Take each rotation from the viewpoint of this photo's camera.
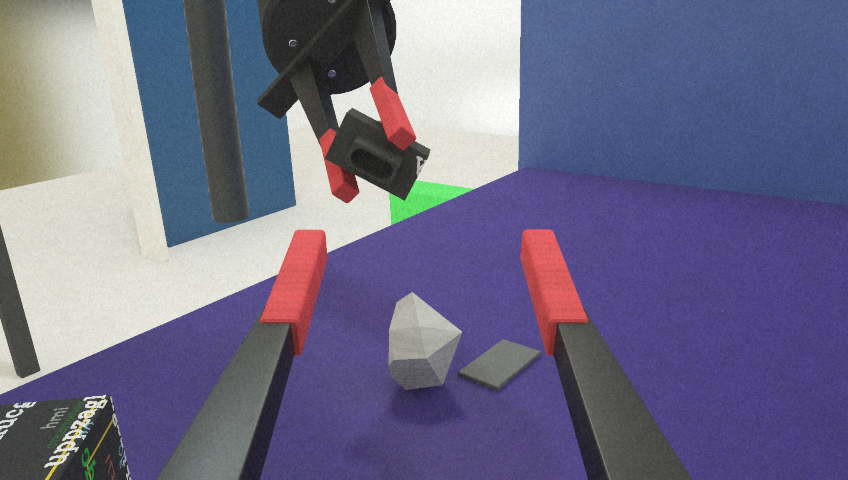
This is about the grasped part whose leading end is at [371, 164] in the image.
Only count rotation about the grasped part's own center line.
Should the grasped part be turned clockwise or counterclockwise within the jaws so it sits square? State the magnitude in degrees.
clockwise, 18.4°
